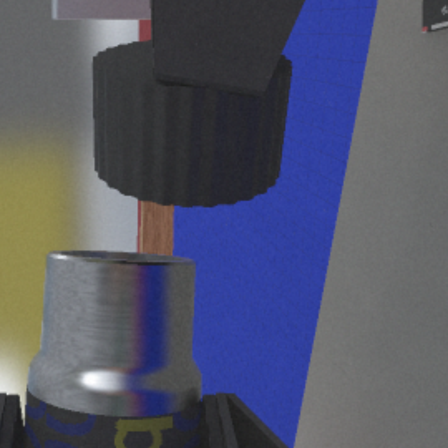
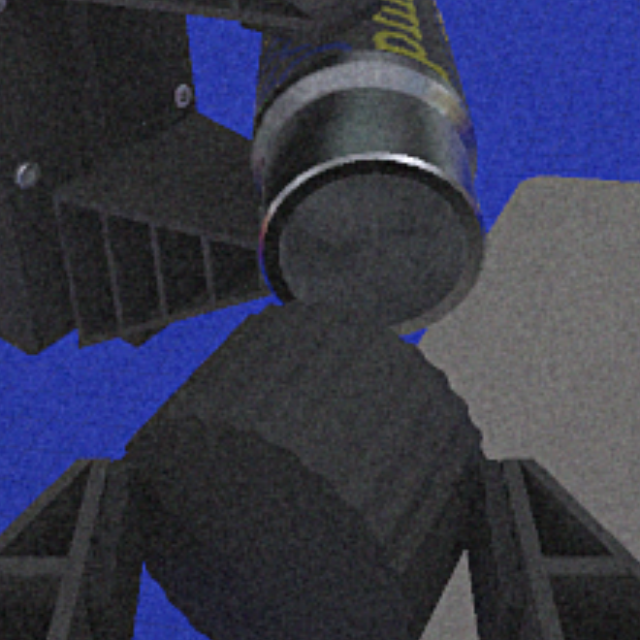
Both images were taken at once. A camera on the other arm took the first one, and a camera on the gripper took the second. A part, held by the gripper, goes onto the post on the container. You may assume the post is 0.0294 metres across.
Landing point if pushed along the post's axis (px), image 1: x=181, y=260
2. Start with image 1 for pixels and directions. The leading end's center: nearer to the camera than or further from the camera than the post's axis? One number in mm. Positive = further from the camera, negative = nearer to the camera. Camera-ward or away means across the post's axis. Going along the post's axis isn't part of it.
-4
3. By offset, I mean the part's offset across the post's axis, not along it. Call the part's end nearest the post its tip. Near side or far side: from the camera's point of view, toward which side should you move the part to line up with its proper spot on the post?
Far side
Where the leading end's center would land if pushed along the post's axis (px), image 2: x=342, y=325
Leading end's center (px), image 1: x=185, y=164
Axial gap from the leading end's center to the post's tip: 18 mm
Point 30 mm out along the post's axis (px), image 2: x=389, y=432
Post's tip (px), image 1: x=121, y=255
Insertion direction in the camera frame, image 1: [-0.05, 0.99, -0.09]
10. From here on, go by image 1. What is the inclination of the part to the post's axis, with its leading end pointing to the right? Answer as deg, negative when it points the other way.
+1
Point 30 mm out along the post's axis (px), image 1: x=128, y=105
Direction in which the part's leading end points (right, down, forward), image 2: [0.49, -0.36, 0.79]
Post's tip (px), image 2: x=372, y=253
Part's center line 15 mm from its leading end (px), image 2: x=282, y=521
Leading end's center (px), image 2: x=347, y=429
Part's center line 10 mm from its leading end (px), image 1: x=187, y=115
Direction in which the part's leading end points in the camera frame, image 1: [0.01, 0.91, 0.41]
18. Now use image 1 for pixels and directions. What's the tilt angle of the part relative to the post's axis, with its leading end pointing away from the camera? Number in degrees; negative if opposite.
+29
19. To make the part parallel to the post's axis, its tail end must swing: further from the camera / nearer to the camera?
Further
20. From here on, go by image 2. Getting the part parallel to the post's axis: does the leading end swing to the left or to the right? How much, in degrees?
29° left
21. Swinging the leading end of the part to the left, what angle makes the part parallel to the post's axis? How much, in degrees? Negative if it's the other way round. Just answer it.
+29
